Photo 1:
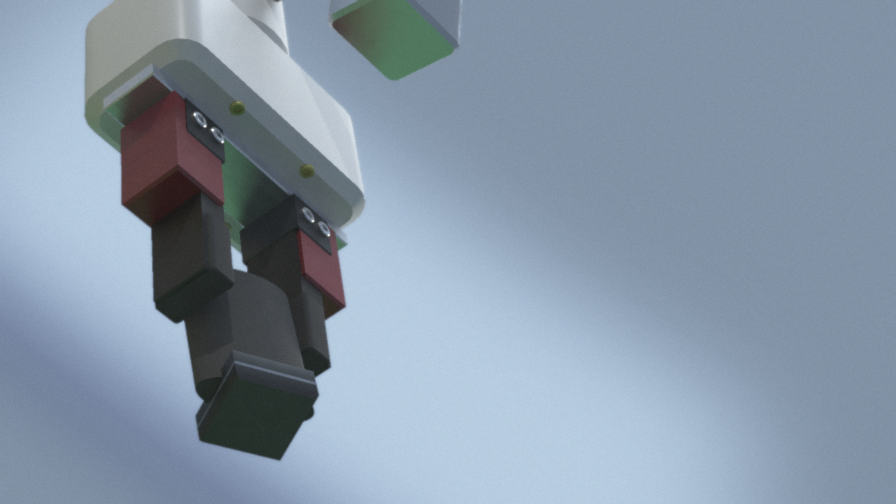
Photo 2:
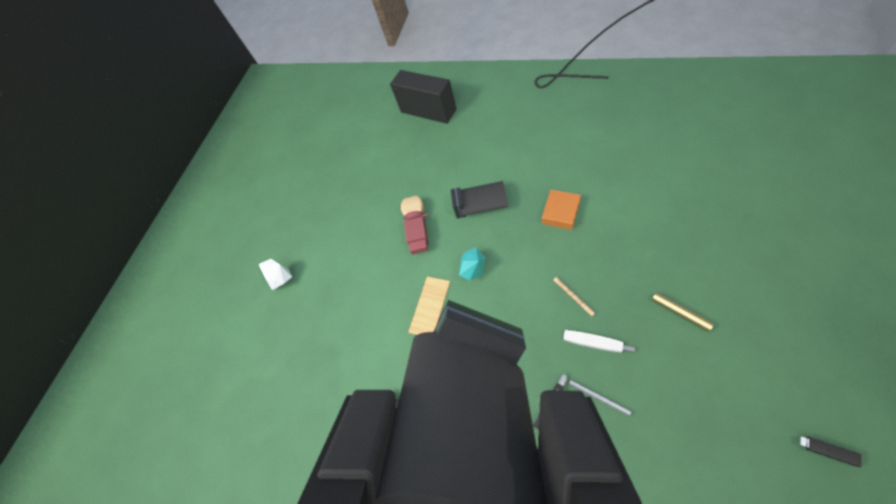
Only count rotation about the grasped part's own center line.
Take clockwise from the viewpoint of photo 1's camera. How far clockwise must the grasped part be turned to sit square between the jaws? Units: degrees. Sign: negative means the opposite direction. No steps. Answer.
+24

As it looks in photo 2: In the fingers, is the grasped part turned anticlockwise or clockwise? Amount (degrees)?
Clockwise, 24 degrees

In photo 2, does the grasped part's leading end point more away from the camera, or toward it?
Away
